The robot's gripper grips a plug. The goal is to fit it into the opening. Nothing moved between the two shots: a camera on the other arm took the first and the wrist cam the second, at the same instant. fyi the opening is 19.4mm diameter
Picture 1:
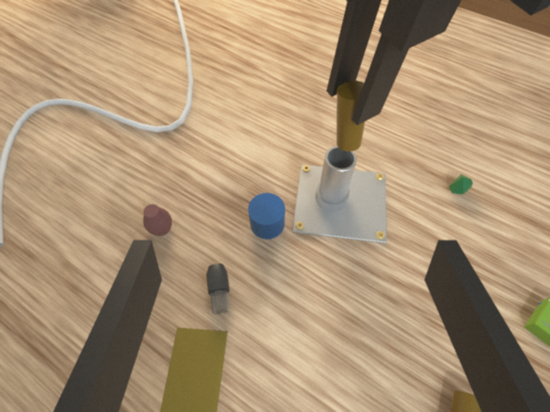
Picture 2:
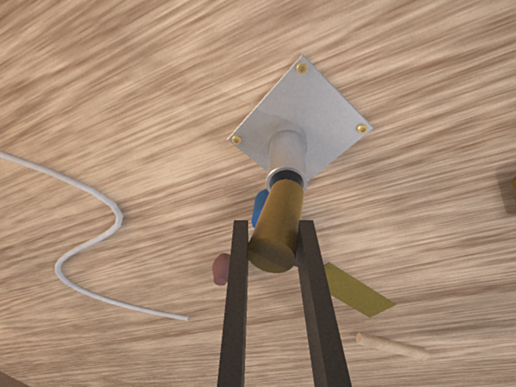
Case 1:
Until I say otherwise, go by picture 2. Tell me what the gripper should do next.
Swing the plug's back end 9° right, pivoting on its tip. Shift the plug 4.1 mm to the far side. Then push it straight in.
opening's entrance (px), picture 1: (340, 157)
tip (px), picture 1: (348, 142)
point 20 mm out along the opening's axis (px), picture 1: (345, 139)
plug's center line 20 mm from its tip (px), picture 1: (350, 120)
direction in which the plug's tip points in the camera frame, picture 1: [0.09, 0.61, 0.79]
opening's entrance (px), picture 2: (286, 184)
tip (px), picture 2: (287, 193)
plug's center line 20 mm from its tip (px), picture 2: (280, 219)
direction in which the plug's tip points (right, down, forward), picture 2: [0.24, -0.58, 0.78]
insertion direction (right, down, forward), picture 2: [0.09, -0.59, 0.80]
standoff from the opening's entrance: 14.2 mm
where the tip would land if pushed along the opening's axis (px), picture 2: (287, 178)
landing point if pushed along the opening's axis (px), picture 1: (345, 155)
